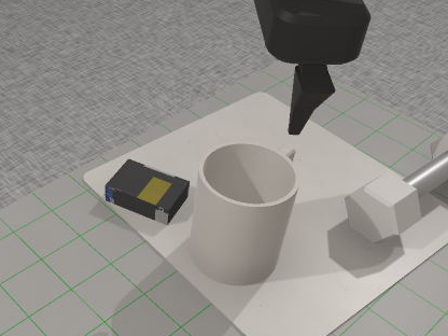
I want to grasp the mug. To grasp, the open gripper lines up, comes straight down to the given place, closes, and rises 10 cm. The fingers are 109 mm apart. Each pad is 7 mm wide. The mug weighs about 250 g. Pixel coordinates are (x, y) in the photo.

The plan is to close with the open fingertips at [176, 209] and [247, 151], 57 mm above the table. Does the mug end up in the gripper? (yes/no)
no
